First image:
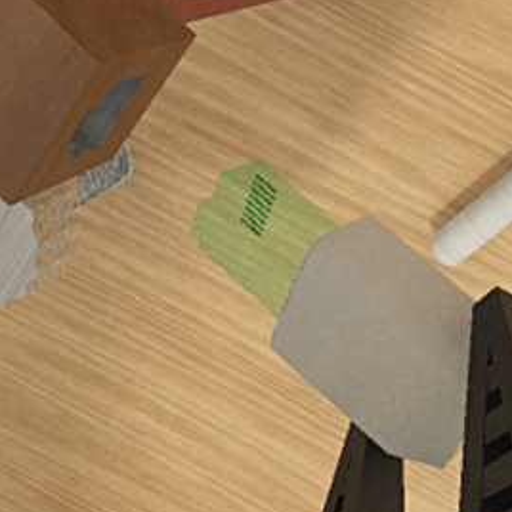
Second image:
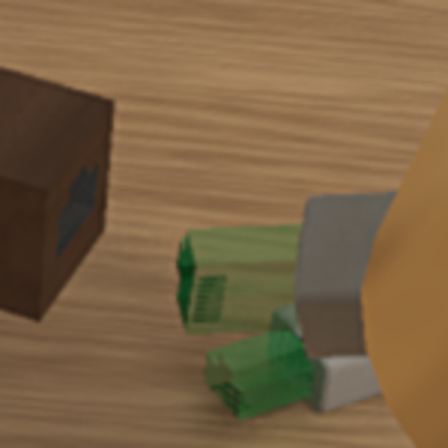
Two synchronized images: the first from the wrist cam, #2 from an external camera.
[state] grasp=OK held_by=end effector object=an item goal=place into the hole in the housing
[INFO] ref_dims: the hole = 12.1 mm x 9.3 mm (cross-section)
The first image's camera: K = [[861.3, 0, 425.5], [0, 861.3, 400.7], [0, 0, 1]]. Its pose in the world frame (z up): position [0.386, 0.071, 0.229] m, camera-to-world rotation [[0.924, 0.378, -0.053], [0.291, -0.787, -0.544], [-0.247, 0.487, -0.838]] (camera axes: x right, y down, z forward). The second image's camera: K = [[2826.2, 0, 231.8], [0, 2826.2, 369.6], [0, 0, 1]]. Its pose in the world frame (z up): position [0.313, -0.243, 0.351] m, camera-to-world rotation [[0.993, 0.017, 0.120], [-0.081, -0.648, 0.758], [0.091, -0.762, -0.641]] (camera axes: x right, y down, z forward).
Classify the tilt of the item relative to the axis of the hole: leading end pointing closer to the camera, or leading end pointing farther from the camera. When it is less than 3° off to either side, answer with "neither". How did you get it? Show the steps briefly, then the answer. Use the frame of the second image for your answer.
If it were straight, the item would be seen about 76° from end-on
It's seen about 77° from end-on
Its back end leans 77 - 76 = 1° farther from the camera, so its leading end points closer to the camera
Answer: neither
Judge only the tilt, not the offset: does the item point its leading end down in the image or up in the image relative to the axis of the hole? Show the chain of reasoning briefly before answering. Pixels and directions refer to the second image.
Leading end at (186, 281)
20 mm back along its center line: (347, 274)
If it were straight, that would be at (339, 328)
The difference has a component of 53.8 px up in the image
At about 8.27 px/mm, that's 53.8 / 8.27 = 6.5 mm
Its back end leans asin(6.5 / 20) = 19° that way, so its leading end points down in the image
Answer: down
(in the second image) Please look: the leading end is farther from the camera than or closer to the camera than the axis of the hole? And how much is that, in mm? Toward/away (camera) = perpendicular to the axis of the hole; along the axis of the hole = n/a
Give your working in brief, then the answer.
The second image: leading end at (186, 281), hole at (77, 211)
The first image: leading end at (226, 202), hole at (106, 118)
Let g be the gap along the axis, d the offset away from the second image's camera, and s the offset downward in the second image
s ≈ 4.3 mm
In the second image it looks 15.2 mm out along the axis: 0.96 g + 0.28 d = 15.2
In the first image it looks -2.6 mm across the axis (down is positive): -0.99 d + 0.12 s = -2.6
Solving: g = 14.9 mm, d = 3.1 mm
Answer: 3.1 mm farther
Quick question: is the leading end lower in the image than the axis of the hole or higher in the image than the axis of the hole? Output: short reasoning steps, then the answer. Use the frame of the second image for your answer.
Leading end at (186, 281), hole at (77, 211)
Gap along the axis ≈ 15.0 mm
Pushed straight in, it lands at (74, 246)
Its miss has a component of 35.2 px down in the image
Scale that way ≈ 8.13 px/mm
Offset = 35.2 / 8.13 = 4.3 mm
Answer: lower
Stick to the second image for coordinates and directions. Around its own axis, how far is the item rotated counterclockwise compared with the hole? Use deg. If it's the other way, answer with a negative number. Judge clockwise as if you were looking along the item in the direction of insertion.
12
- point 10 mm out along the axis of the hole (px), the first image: (174, 183)
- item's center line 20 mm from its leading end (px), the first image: (349, 307)
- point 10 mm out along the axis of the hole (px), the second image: (152, 234)
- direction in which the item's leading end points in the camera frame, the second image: [-0.98, 0.03, 0.21]
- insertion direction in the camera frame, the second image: [-0.93, -0.29, 0.22]
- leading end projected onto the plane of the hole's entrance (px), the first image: (130, 110)
